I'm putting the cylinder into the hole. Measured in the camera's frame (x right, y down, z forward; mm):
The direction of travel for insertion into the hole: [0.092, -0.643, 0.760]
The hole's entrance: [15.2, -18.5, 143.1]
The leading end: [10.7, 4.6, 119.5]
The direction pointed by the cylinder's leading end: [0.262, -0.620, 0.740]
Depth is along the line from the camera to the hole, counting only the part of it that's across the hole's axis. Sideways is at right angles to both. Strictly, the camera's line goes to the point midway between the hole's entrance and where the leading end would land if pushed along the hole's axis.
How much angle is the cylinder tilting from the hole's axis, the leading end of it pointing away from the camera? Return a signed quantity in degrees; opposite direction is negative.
+0.7
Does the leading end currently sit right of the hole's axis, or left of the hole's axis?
left
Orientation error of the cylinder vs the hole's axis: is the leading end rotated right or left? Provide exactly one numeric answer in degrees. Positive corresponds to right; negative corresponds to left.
+9.9
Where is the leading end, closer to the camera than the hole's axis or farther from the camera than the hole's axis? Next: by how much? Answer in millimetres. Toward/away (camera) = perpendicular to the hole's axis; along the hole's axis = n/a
2 mm farther
